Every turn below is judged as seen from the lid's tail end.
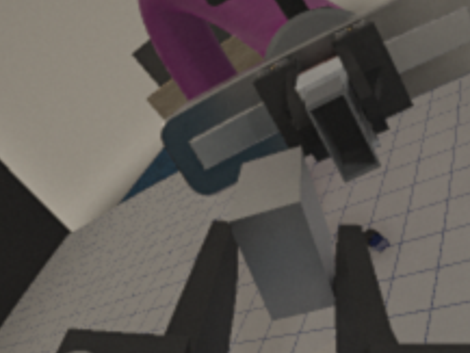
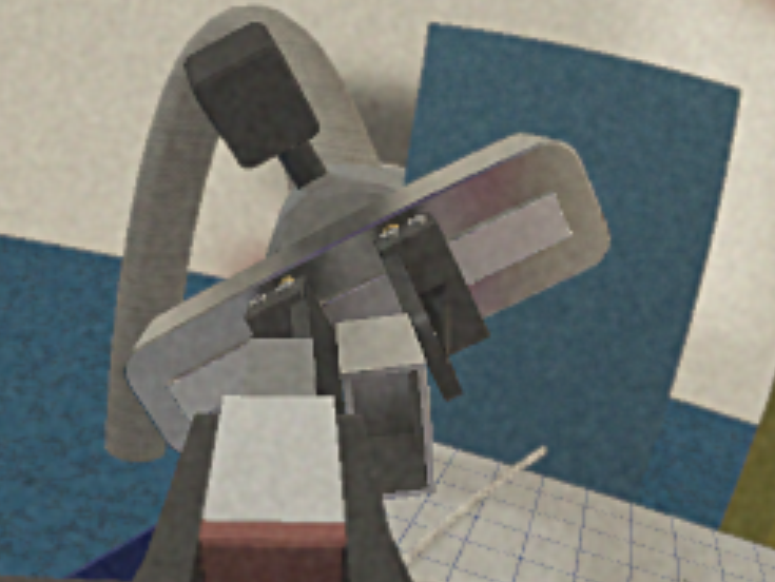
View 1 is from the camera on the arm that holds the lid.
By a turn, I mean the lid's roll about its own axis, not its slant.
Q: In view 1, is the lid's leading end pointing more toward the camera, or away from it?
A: away

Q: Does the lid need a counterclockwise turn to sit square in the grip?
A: no

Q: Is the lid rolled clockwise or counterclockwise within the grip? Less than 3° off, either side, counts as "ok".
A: counterclockwise

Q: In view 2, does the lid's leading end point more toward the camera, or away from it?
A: toward
